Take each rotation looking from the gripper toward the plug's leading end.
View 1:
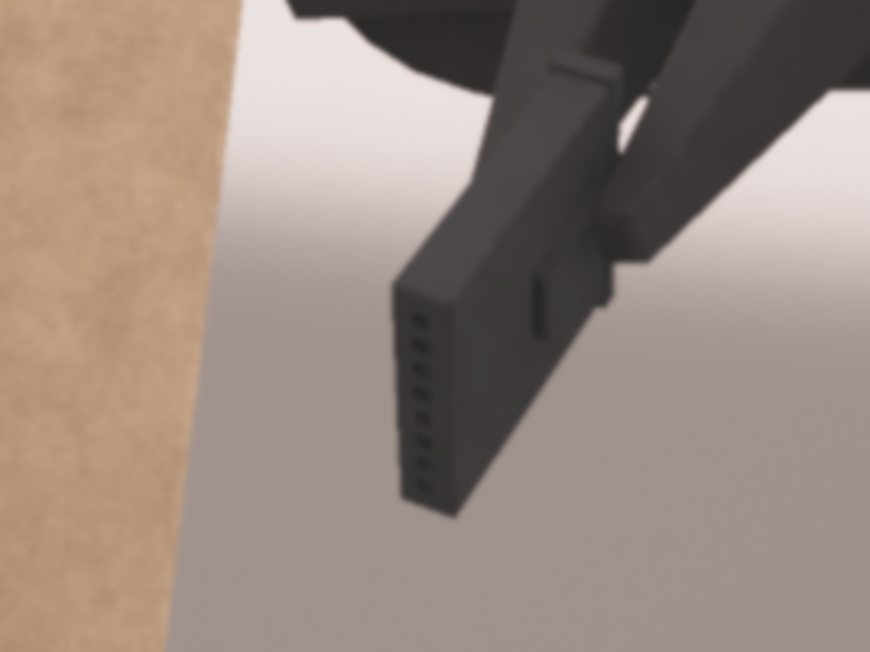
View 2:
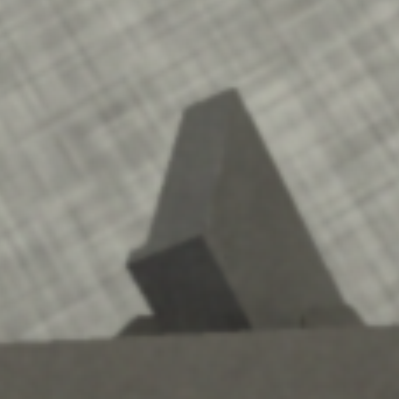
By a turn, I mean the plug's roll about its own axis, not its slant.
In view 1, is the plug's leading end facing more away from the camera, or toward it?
toward

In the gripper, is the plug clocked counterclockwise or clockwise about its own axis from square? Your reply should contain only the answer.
counterclockwise

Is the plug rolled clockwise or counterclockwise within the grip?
counterclockwise
